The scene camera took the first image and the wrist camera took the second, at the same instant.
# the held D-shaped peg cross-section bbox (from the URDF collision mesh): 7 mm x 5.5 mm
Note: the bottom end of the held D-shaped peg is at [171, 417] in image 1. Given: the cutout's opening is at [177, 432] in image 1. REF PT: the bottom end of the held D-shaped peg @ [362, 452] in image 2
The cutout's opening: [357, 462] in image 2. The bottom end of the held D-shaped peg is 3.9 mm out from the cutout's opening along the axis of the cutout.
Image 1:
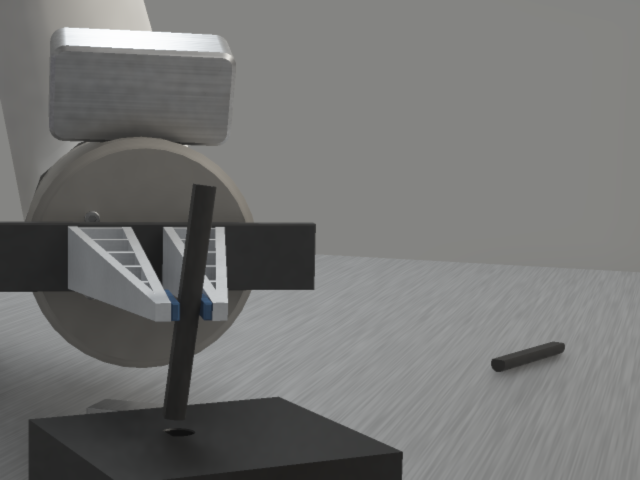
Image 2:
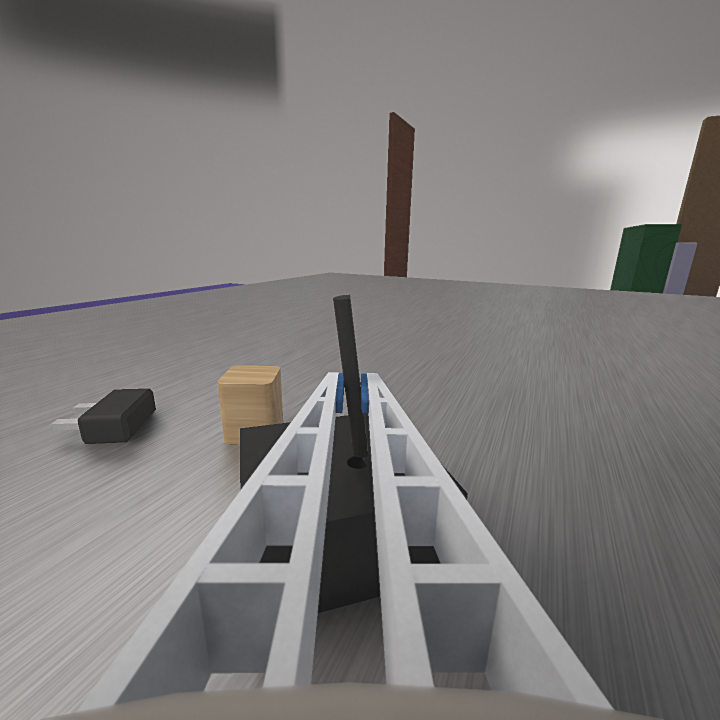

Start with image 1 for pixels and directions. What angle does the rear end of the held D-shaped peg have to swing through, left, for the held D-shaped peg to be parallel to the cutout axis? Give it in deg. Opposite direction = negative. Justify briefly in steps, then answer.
Tip at [171, 417]
50 mm back along its center line: [198, 218]
If it were straight, that would be at [174, 217]
The difference has a component of 23.8 px right
At about 4.08 px/mm, that's 23.8 / 4.08 = 5.8 mm
Its rear end leans asin(5.8 / 50) = 7° that way, so its tip points left
Answer: 7

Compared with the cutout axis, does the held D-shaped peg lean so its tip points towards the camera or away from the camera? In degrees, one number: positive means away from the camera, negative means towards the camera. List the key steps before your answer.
If it were straight, the held D-shaped peg would be seen about 77° from end-on
It's seen about 80° from end-on
Its rear end leans 80 - 77 = 3° away from the camera, so its tip points towards the camera
Answer: -3

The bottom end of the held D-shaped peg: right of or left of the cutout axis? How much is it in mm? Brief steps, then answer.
Tip at [171, 417], cutout at [177, 432]
Gap along the axis ≈ 3.9 mm
Pushed straight in, it lands at [171, 432]
Its miss has a component of 6.7 px left
Scale that way ≈ 4.03 px/mm
Offset = 6.7 / 4.03 = 1.7 mm
Answer: left, 1.7 mm

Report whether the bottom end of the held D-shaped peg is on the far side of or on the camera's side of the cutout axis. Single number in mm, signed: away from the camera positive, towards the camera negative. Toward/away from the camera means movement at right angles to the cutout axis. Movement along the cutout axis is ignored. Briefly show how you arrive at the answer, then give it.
Image 1: tip at [171, 417], cutout at [177, 432]
Image 2: tip at [362, 452], cutout at [357, 462]
Let g be the gap along the axis, d the offset away from image 1's camera, and s the offset to the right in image 1
s ≈ -1.7 mm
In image 1 it looks 3.6 mm out along the axis: 0.97 g + 0.24 d = 3.6
In image 2 it looks 3.6 mm out along the axis: 0.84 g - 0.54 d + 0.05 s = 3.6
Solving: g = 3.9 mm, d = -0.8 mm
Answer: -0.8

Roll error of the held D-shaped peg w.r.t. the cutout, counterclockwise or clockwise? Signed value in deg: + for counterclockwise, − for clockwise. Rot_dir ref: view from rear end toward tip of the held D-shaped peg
-16
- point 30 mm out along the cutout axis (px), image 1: [179, 313]
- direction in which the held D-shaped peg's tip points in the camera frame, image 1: [-0.14, 0.99, 0.05]
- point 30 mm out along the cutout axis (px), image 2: [359, 387]
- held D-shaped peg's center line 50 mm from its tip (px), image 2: [346, 322]
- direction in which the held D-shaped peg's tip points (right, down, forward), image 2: [0.11, 0.93, 0.35]
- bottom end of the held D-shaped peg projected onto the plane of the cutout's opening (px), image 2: [362, 461]

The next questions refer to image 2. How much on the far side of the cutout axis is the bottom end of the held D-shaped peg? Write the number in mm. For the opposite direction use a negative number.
0.5

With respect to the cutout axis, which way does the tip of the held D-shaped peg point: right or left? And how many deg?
right, 7 degrees

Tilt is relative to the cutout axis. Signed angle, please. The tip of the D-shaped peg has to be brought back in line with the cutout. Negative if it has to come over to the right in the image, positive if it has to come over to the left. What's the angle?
7°
